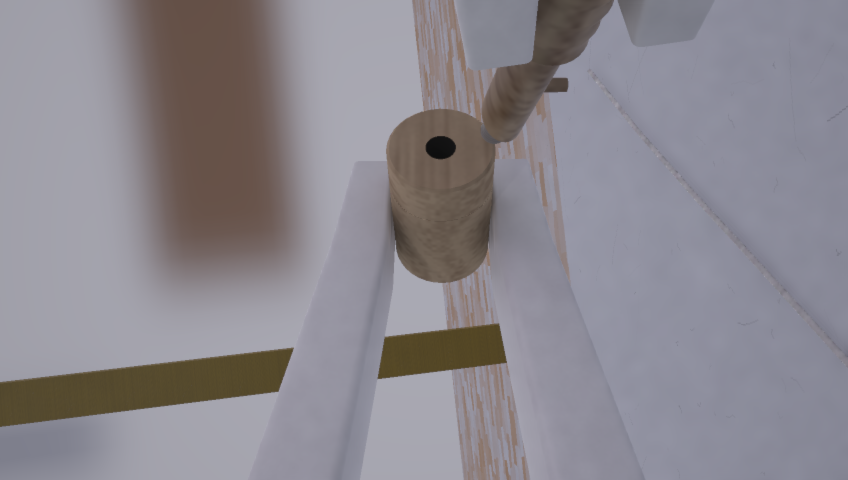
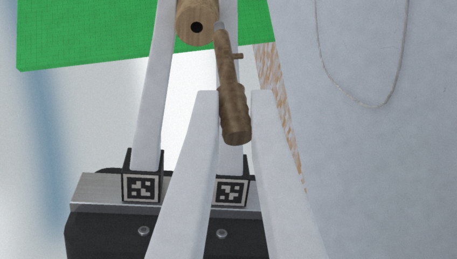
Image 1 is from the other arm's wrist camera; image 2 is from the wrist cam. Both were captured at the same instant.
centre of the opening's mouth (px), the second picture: (196, 27)
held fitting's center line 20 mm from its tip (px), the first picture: (529, 61)
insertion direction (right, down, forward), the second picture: [-0.03, -0.65, 0.76]
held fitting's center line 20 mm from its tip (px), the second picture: (226, 71)
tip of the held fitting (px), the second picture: (218, 24)
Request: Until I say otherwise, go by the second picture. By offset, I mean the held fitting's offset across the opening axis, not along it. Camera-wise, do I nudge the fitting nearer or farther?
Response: farther
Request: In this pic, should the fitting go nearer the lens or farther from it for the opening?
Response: Farther
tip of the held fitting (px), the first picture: (493, 131)
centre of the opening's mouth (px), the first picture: (440, 147)
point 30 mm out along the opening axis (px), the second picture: (194, 76)
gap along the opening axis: 0.7 mm
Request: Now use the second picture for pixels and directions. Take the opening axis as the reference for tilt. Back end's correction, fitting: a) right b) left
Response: b
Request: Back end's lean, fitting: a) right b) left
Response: a
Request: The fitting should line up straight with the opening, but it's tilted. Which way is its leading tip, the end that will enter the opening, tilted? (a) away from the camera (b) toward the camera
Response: b
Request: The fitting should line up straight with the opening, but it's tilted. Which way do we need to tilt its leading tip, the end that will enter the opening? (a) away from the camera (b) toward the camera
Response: a
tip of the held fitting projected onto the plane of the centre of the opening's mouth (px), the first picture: (493, 135)
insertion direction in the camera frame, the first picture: [0.03, 0.55, 0.84]
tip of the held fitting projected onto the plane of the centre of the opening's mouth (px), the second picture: (218, 23)
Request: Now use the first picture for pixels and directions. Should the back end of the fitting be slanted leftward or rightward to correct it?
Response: It should be slanted leftward.
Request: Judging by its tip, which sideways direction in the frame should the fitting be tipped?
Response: Right
